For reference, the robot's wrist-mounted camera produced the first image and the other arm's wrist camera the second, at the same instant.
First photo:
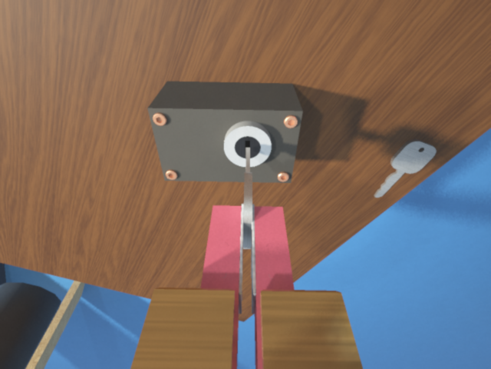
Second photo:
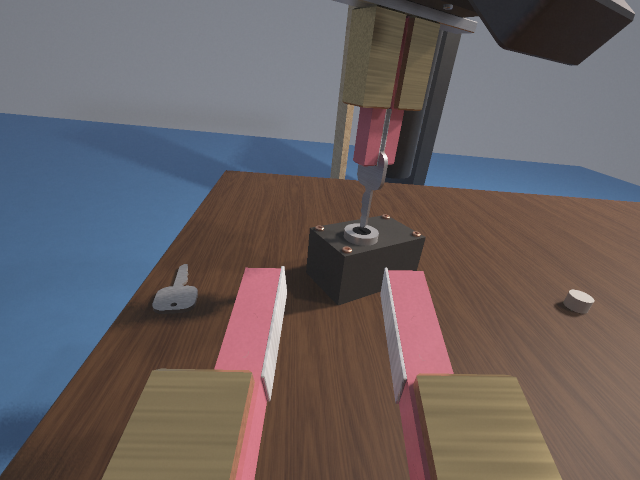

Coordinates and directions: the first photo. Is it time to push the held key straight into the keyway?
Yes. It's lined up and straight, so slide it straight in.
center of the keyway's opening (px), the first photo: (247, 147)
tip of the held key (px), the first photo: (247, 151)
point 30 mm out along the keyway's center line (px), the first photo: (247, 183)
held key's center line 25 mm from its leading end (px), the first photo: (247, 181)
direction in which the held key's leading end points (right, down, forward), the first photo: [0.01, -0.64, 0.77]
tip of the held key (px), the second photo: (362, 226)
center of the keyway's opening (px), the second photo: (361, 230)
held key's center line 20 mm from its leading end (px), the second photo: (366, 201)
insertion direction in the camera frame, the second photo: [-0.11, 0.88, 0.46]
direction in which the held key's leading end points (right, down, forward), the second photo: [-0.10, 0.88, 0.46]
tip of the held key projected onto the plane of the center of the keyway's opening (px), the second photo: (361, 230)
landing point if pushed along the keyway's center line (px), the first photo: (247, 147)
